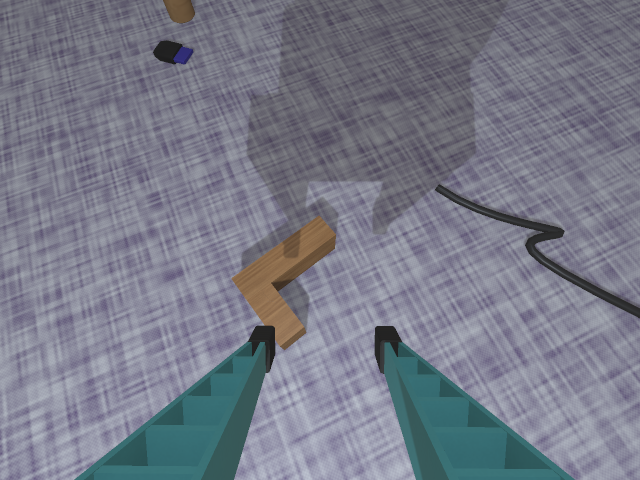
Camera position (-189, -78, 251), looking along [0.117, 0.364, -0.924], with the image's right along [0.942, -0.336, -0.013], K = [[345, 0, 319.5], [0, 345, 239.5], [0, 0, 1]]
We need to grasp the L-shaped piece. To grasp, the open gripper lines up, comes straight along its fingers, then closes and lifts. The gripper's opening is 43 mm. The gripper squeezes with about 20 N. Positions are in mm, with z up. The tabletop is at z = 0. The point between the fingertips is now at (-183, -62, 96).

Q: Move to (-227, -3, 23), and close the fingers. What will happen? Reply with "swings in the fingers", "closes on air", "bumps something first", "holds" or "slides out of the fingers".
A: bumps something first
